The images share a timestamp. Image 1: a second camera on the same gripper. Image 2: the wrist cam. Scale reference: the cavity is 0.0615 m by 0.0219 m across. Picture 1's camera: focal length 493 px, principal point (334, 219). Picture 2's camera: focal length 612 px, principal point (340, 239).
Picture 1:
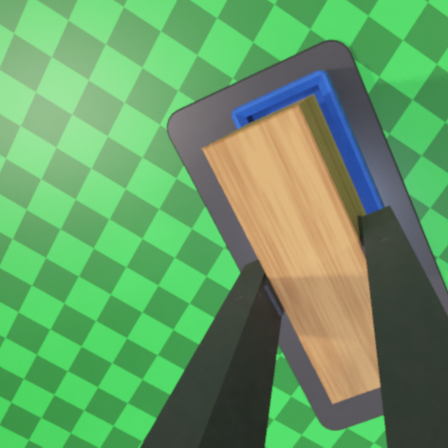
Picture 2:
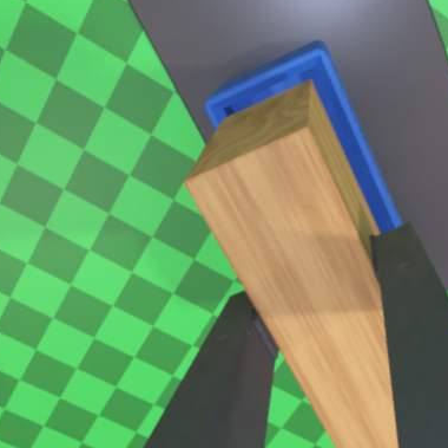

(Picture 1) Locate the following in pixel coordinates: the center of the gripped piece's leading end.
(326, 210)
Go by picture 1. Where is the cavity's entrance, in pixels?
(326, 202)
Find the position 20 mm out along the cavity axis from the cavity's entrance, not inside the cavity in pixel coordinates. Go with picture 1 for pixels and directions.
(323, 223)
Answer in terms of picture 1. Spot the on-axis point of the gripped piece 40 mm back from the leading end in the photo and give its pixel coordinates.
(317, 266)
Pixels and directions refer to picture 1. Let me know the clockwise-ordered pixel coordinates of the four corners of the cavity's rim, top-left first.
(244, 117), (317, 84), (401, 280), (334, 306)
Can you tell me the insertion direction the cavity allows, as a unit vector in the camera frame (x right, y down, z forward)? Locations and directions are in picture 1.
[0.02, -0.29, 0.96]
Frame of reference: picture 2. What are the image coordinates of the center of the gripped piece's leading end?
(327, 223)
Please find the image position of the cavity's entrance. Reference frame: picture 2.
(327, 213)
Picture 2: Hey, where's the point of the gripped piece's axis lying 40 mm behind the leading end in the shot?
(330, 318)
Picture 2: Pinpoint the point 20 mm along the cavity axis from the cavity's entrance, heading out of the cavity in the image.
(328, 250)
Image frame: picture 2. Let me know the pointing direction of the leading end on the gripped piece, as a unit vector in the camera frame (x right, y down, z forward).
[-0.03, -0.40, 0.91]
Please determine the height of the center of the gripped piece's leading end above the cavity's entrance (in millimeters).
7 mm
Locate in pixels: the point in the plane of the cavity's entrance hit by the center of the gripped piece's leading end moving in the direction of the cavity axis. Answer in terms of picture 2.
(326, 211)
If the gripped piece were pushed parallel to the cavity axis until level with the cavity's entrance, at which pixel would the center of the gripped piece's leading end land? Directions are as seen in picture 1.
(327, 204)
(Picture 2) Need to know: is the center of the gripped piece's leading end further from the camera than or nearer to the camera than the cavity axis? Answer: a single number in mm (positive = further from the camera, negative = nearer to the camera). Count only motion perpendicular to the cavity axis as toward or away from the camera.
0
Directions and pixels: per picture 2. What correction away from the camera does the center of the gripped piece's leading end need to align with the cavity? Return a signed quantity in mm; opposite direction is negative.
0
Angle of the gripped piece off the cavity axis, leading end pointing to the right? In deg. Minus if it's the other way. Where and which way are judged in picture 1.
0
